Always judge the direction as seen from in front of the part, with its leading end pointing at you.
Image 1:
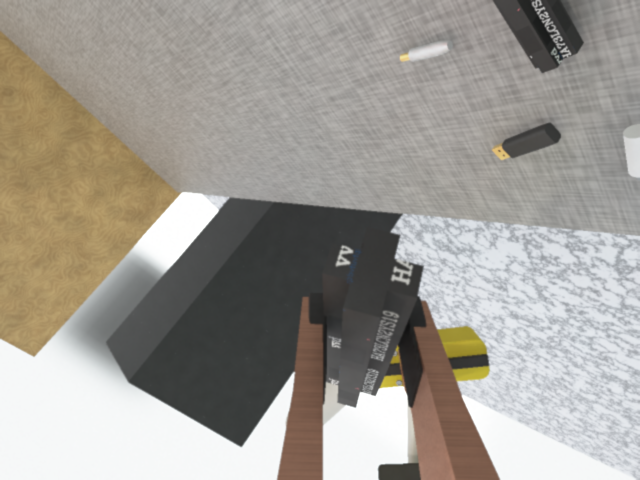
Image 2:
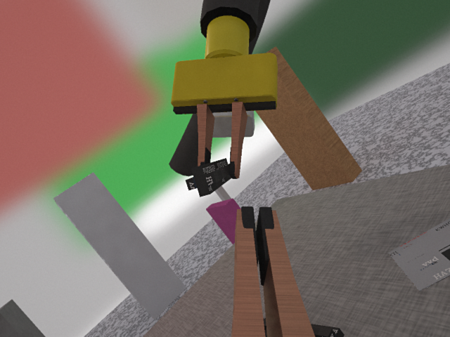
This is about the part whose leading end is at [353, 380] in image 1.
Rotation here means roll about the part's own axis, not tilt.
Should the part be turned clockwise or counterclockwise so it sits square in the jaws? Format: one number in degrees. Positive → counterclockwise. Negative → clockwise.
-16

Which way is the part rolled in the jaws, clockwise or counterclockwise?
counterclockwise
